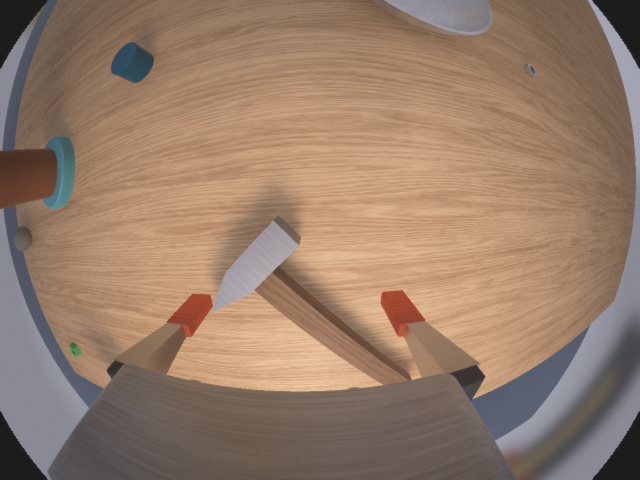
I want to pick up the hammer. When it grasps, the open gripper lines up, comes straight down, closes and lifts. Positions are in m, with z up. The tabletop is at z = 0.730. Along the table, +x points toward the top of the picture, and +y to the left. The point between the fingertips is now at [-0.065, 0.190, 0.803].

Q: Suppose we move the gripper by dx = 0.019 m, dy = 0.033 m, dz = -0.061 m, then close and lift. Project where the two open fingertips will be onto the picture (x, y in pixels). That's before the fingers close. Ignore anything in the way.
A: [201, 234] and [310, 231]

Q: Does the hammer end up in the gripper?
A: No

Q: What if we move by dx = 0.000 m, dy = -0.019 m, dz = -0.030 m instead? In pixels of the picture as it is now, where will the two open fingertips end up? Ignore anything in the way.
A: [260, 277] and [395, 272]

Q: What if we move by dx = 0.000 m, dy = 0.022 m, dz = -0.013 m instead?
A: [188, 286] and [333, 287]

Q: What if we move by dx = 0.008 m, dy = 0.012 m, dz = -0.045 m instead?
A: [221, 255] and [344, 252]

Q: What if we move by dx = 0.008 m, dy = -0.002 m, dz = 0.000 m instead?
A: [212, 285] and [386, 282]
